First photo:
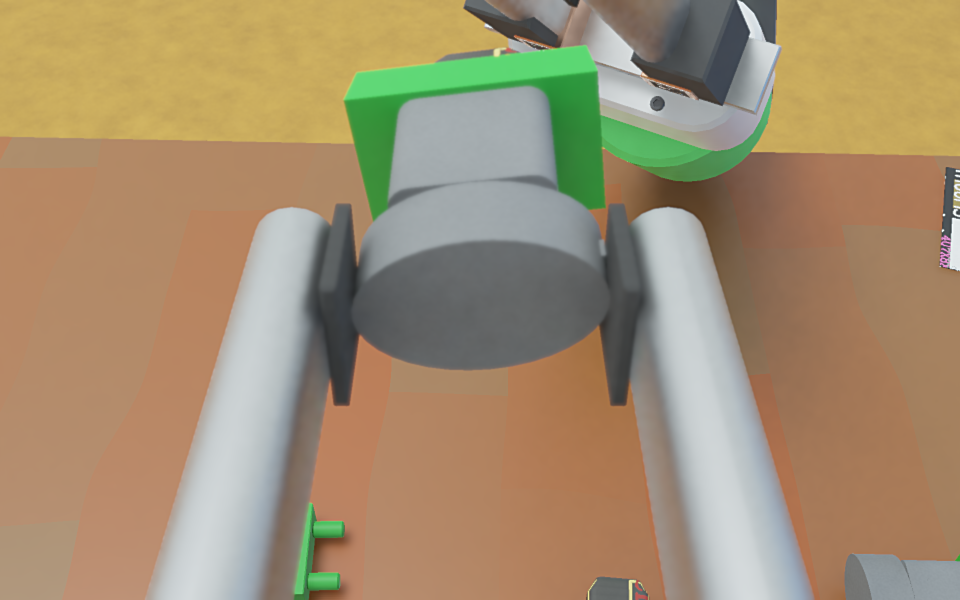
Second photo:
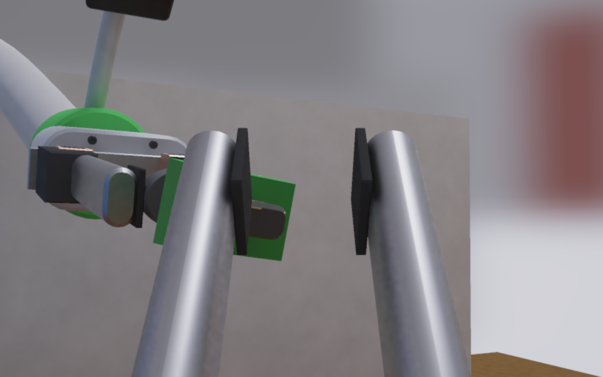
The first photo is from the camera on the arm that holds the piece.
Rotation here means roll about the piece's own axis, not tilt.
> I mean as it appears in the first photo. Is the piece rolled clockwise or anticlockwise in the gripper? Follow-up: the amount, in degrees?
7 degrees anticlockwise
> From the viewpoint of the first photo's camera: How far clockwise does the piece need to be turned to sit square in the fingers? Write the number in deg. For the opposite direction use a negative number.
7
